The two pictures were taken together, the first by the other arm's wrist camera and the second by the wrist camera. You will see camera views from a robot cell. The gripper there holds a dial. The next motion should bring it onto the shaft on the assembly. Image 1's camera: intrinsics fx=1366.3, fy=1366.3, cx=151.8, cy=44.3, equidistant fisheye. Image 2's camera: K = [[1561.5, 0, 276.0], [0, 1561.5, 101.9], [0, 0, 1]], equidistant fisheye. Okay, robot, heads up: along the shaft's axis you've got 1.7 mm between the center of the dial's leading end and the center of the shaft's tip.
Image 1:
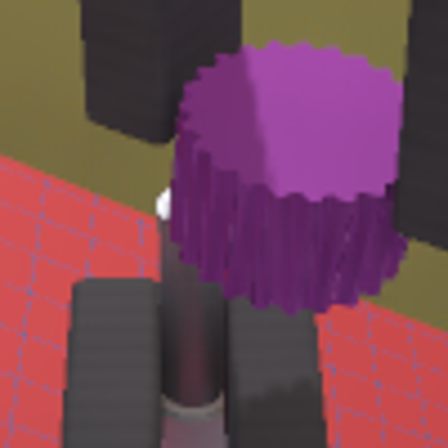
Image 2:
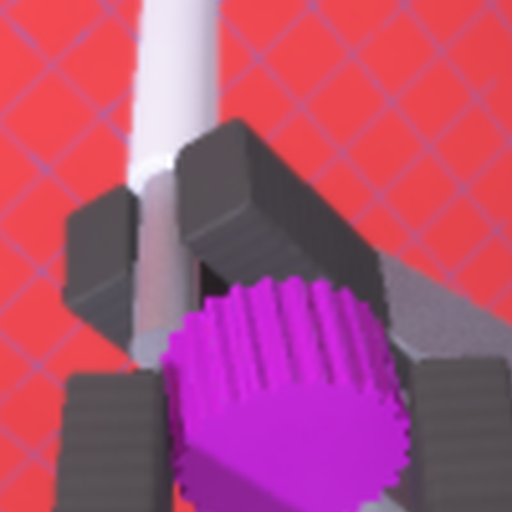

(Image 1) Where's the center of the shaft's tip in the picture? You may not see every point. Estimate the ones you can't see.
(191, 205)
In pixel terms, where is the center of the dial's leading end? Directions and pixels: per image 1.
(287, 227)
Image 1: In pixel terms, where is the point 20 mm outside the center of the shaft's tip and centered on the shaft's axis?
(188, 29)
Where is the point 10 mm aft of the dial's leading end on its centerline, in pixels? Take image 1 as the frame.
(302, 146)
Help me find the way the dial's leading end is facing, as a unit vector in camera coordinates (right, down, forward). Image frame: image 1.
[-0.07, 0.81, 0.58]
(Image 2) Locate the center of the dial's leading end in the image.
(272, 359)
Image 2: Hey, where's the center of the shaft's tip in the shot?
(164, 351)
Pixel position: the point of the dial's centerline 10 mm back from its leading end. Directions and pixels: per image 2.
(289, 434)
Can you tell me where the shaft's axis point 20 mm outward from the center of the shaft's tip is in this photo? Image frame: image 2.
(158, 505)
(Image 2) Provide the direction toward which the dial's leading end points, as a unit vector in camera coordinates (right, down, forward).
[-0.16, -0.60, 0.79]
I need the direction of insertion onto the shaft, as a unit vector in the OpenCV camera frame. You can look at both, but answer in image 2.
[-0.02, -0.59, 0.80]
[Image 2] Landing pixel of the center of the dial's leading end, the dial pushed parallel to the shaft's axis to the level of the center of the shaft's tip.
(272, 347)
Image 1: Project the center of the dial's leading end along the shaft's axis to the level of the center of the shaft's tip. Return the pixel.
(287, 241)
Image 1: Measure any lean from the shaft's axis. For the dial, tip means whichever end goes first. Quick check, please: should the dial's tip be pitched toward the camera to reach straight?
Yes
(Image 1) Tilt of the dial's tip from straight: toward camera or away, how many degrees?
Away, 5°
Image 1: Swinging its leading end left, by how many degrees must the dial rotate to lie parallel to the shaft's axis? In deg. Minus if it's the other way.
-6
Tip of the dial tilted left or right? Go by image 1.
Left
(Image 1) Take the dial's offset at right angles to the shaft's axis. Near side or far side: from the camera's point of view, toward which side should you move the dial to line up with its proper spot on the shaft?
Far side
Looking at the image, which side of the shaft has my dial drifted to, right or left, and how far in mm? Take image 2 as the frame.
Right, 10.9 mm
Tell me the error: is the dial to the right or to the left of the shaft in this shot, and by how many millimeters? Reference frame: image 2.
To the right, 10.9 millimeters
